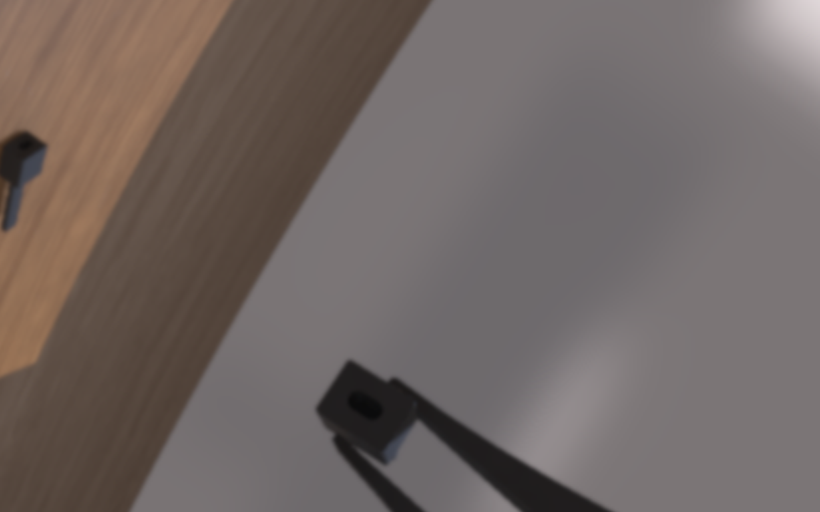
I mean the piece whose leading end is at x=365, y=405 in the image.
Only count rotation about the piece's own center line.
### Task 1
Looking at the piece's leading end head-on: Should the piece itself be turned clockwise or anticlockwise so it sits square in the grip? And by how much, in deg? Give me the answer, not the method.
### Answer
Clockwise, 10.6°
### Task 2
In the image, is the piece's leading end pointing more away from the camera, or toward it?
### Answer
Toward
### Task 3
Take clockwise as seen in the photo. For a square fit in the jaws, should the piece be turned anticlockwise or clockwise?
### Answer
Clockwise
